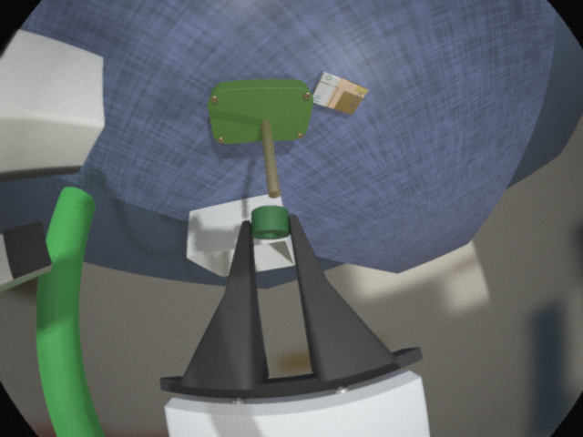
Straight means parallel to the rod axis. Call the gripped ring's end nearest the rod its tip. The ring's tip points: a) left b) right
b
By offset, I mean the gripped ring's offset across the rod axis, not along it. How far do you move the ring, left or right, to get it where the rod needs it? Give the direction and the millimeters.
3.7 mm right
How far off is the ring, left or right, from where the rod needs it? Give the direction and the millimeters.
3.7 mm left
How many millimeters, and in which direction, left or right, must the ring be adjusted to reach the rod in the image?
3.7 mm, right
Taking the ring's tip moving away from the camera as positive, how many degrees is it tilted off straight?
-8°
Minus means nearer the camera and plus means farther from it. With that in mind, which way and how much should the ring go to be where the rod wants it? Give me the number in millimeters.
-3.5 mm
